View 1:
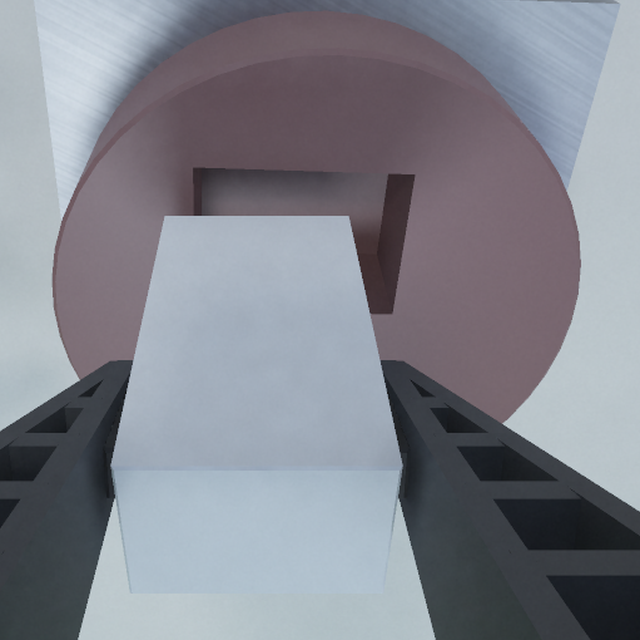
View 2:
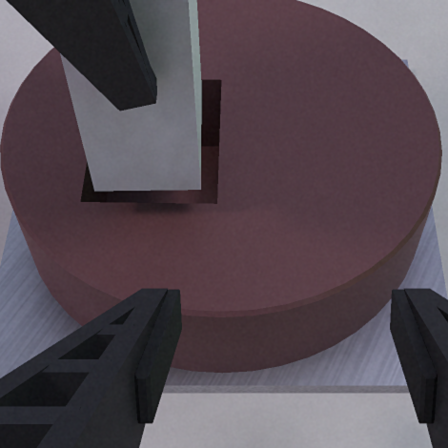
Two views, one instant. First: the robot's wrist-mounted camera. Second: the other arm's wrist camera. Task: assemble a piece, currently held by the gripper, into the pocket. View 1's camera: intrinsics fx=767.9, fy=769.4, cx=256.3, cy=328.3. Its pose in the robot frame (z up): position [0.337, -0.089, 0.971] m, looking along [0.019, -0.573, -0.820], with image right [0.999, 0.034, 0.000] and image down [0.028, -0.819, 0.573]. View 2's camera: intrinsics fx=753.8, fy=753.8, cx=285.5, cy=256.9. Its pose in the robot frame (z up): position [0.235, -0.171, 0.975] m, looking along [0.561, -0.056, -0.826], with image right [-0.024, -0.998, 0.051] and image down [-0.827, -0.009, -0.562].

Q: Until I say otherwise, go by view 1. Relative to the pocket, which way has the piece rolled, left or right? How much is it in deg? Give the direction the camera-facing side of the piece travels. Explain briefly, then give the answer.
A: Across its tip, its midline runs from [169, 270] to [344, 270]
Matched to the pocket, that would run from [169, 267] to [344, 272]
So it's rolled about 2° left
=> 2° left
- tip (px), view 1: [256, 270]
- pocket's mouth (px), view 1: [298, 245]
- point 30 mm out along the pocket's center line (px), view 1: [308, 351]
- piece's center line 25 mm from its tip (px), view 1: [256, 364]
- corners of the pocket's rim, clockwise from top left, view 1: [192, 167], [415, 174], [392, 314], [194, 309]
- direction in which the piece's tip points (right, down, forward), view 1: [0.00, -0.57, 0.82]
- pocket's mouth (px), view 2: [155, 136]
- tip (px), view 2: [151, 135]
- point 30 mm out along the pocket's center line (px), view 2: [140, 20]
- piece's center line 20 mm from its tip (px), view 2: [140, 56]
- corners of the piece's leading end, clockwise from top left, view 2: [106, 85], [201, 85], [201, 190], [94, 192]
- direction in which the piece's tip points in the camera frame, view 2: [-0.05, 0.56, 0.83]
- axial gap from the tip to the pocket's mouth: 7.9 mm
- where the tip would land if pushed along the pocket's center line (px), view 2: [155, 162]
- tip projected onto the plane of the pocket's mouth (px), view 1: [256, 246]

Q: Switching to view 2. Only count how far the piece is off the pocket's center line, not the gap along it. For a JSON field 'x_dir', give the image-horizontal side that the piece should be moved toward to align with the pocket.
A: right

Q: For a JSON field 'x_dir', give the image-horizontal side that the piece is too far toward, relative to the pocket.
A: left
